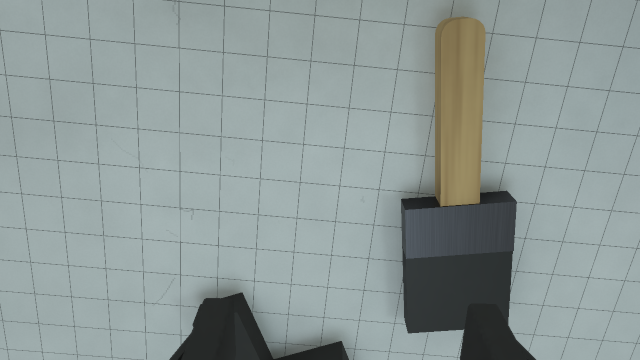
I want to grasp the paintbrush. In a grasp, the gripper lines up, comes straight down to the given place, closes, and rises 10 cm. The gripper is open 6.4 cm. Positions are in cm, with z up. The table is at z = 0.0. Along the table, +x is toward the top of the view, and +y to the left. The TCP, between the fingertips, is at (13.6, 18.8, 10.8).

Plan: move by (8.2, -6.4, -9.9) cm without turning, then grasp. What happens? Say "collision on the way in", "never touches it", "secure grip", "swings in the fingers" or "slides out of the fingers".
slides out of the fingers
